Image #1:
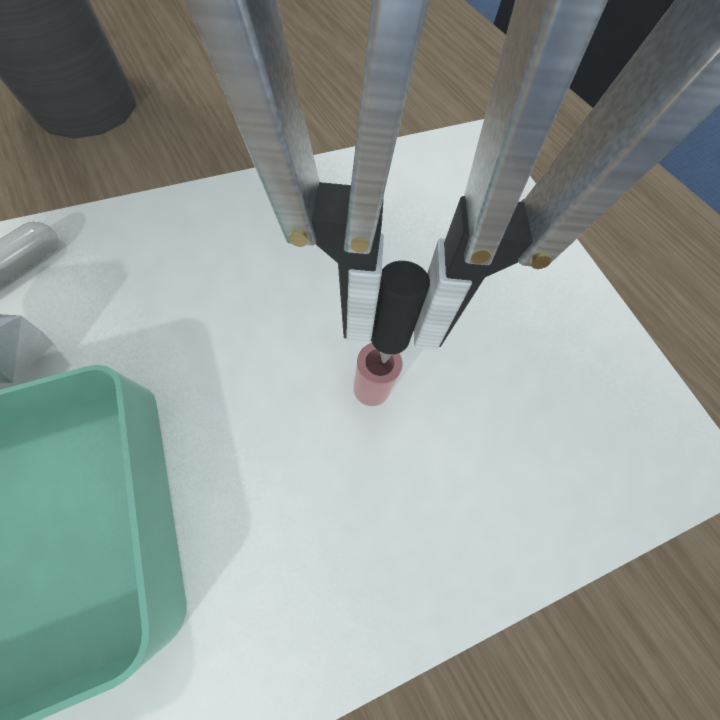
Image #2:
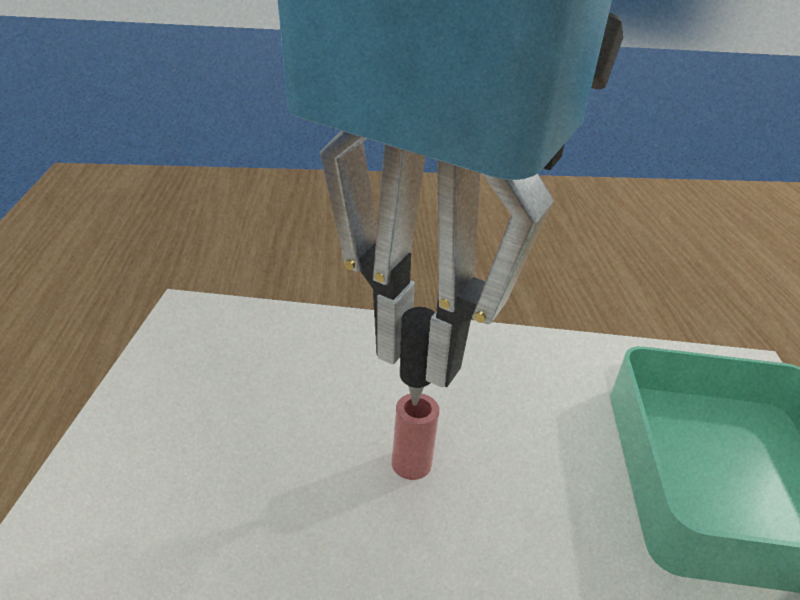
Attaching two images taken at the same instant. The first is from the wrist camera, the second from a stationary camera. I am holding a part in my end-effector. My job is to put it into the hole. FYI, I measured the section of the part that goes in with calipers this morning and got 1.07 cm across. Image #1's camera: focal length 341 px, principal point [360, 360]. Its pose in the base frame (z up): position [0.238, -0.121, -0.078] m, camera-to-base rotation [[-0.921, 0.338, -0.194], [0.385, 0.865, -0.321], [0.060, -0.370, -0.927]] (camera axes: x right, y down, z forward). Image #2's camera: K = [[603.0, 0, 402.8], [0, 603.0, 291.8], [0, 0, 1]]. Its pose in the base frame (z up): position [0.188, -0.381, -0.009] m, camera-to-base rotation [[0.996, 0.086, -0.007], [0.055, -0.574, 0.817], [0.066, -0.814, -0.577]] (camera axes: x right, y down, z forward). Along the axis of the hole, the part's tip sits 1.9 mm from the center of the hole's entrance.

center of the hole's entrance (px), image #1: [379, 362]
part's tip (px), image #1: [384, 360]
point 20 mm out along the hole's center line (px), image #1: [385, 344]
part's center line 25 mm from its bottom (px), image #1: [391, 332]
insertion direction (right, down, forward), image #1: [-0.06, 0.37, 0.93]
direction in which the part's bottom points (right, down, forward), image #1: [-0.05, 0.46, 0.89]
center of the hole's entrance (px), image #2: [417, 407]
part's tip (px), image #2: [414, 403]
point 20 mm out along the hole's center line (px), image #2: [421, 378]
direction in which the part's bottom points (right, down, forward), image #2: [-0.03, 0.76, 0.65]
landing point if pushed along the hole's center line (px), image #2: [414, 406]
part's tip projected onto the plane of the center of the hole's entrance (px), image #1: [383, 362]
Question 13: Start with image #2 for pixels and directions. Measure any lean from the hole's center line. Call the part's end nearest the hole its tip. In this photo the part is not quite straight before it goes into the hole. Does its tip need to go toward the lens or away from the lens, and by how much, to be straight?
Toward the lens, 5°
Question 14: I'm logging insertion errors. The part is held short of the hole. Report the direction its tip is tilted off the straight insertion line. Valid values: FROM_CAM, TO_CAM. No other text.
FROM_CAM
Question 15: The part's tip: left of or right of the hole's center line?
left
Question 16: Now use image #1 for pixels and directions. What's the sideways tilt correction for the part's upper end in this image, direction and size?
Right, 2°
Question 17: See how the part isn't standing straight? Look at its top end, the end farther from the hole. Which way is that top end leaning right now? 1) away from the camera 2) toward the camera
1
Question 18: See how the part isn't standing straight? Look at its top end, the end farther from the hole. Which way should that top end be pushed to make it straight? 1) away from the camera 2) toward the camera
2
